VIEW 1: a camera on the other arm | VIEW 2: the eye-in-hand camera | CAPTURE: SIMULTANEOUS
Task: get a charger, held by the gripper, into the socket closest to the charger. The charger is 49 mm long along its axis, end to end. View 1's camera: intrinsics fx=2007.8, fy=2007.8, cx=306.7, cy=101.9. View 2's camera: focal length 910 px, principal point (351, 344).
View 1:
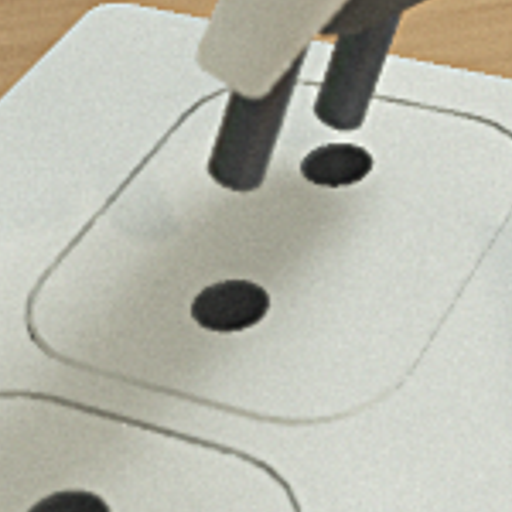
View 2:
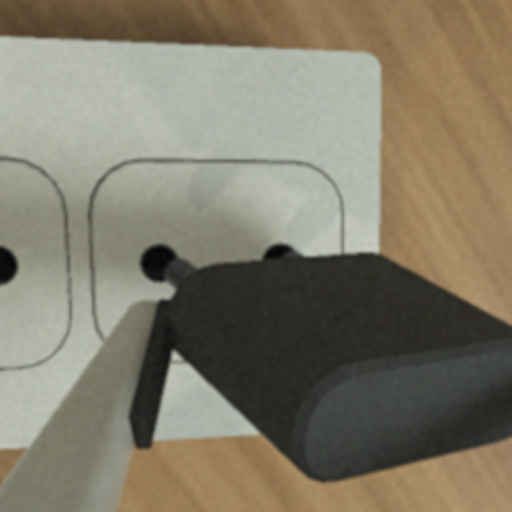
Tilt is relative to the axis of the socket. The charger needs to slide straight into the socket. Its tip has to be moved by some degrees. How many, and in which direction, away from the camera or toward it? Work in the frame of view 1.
11 degrees, away from the camera.

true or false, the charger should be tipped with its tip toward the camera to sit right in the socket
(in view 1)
false

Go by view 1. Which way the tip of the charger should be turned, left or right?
It should be turned to the right.

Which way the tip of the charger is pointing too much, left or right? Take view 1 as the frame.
It points too much to the left.

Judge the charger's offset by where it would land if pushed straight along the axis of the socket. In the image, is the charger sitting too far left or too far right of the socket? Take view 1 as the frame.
Right

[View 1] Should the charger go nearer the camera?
Yes
